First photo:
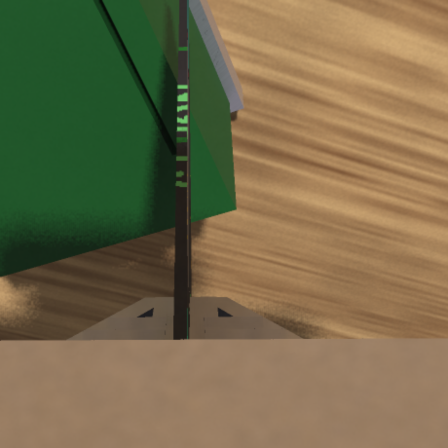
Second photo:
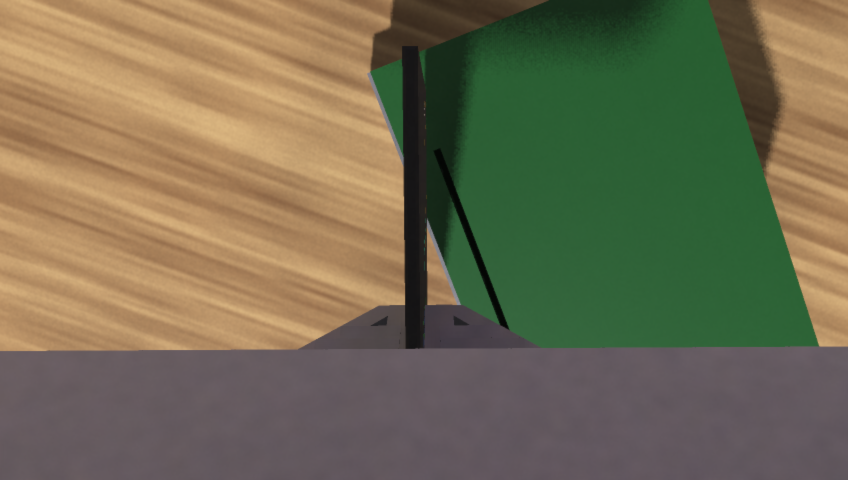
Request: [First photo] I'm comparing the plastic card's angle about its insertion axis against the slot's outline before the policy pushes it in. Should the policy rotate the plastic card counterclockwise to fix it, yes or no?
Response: Yes.

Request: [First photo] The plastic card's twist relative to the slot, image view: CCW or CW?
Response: CW

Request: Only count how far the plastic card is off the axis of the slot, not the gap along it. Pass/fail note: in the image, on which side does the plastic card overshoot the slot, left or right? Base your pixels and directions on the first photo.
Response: Right

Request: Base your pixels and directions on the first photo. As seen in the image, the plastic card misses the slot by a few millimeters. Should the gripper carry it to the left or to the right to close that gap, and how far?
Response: To the left, 12.7 mm

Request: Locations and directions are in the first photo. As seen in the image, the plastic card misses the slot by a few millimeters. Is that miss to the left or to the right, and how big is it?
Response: To the right, 12.7 mm

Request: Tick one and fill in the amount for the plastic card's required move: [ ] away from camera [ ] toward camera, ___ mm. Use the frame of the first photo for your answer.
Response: Toward camera, 6.8 mm

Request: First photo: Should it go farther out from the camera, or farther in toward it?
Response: Farther in toward the camera, 6.8 mm.

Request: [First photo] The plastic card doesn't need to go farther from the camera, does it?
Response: No, it doesn't.
